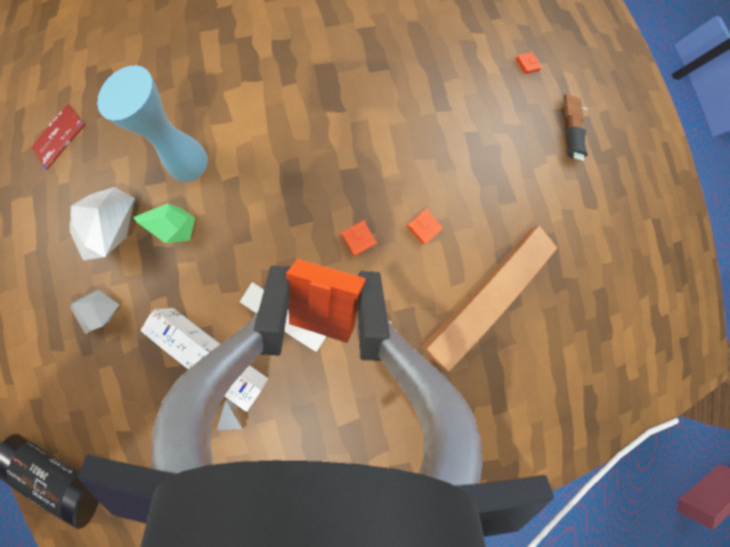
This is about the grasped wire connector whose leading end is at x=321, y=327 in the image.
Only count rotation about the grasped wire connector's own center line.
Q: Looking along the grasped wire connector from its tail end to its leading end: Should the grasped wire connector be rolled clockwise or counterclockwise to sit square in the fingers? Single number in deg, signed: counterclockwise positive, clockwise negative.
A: 19

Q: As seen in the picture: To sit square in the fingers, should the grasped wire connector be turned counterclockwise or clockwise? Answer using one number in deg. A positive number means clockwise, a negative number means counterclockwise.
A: -19

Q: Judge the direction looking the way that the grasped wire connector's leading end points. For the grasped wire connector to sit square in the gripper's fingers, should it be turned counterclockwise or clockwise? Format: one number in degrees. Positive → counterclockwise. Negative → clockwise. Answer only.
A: 19

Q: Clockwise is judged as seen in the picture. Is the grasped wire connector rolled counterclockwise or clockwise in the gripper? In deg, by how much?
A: Clockwise, 19°
